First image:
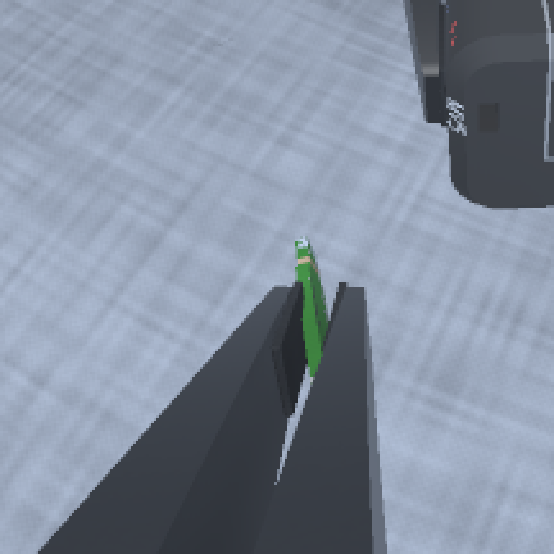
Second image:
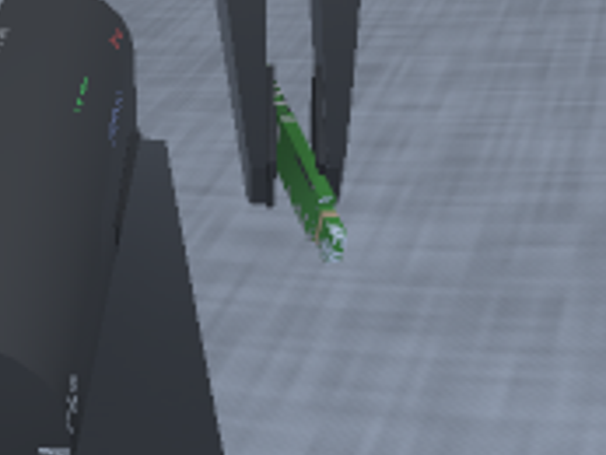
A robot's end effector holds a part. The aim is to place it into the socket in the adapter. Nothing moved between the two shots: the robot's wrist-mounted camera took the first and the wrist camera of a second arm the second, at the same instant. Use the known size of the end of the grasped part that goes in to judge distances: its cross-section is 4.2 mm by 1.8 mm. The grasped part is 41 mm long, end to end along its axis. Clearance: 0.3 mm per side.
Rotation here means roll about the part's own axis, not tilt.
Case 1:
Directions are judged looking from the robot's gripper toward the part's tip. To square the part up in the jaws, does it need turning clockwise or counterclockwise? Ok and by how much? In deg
Clockwise, 10°
